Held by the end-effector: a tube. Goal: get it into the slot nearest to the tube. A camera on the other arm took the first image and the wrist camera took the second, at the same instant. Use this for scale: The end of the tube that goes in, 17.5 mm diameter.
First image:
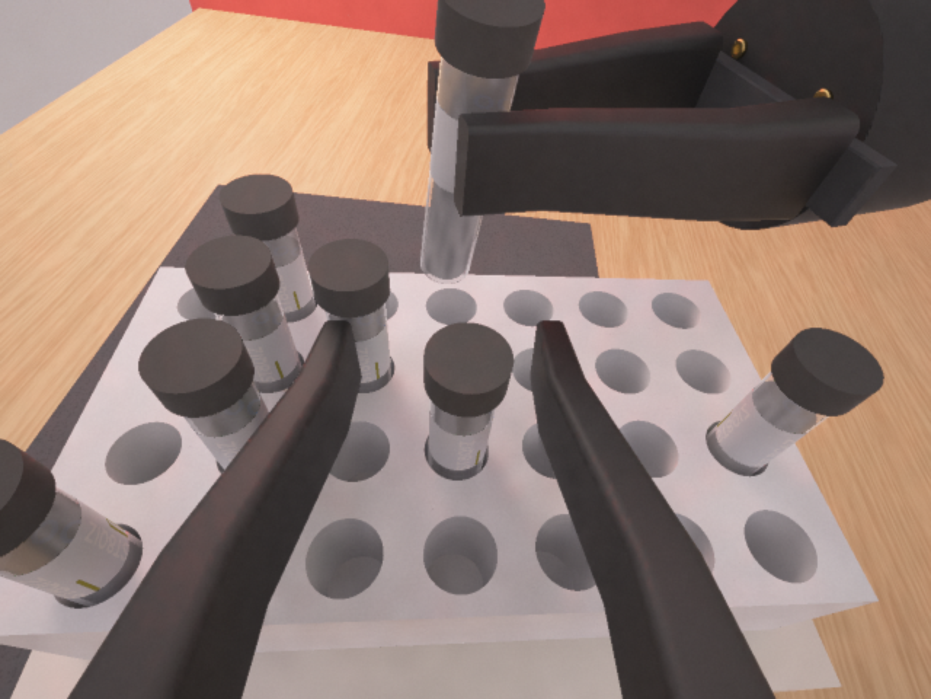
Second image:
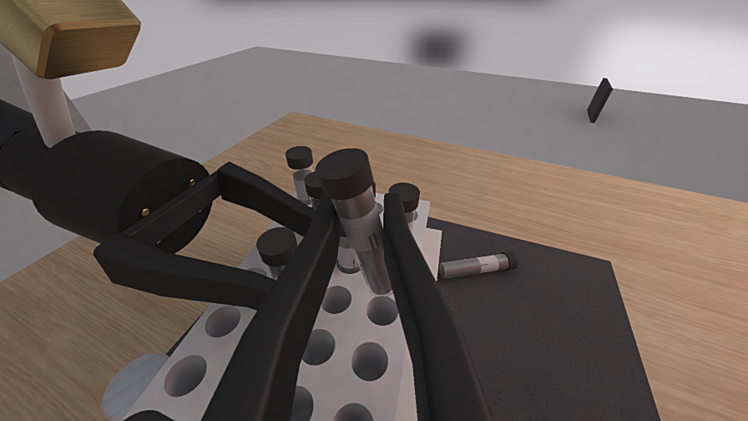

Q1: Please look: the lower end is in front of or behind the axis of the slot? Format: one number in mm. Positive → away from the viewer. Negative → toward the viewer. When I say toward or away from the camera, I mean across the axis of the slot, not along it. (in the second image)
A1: 3.6
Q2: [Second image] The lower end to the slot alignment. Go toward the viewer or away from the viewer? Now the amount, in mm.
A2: toward, 3.6 mm
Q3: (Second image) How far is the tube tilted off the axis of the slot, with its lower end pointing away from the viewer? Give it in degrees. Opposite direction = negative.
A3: 2
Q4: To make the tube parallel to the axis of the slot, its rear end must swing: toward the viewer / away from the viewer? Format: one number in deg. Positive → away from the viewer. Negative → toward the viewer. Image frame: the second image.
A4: 2
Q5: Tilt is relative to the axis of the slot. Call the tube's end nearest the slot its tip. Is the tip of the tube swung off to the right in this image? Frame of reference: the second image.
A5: Yes.
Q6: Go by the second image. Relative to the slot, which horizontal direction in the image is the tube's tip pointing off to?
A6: Right
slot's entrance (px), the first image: (451, 306)
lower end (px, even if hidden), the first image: (444, 265)
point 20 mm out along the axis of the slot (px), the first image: (454, 267)
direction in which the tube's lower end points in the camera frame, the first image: [-0.15, 0.45, 0.88]
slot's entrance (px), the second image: (382, 310)
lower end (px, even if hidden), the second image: (382, 285)
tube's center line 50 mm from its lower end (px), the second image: (362, 226)
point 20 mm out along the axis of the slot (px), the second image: (383, 292)
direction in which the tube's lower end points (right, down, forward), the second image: [0.21, 0.72, 0.66]
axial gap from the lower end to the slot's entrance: 21.6 mm
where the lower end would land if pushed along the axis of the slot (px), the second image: (382, 304)
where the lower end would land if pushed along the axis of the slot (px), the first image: (442, 307)
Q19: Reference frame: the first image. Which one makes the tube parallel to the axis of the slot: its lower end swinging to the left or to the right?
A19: right
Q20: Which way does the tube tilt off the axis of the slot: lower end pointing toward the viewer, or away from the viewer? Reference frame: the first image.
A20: away
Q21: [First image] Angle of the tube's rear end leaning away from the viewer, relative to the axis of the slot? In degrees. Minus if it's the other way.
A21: -11
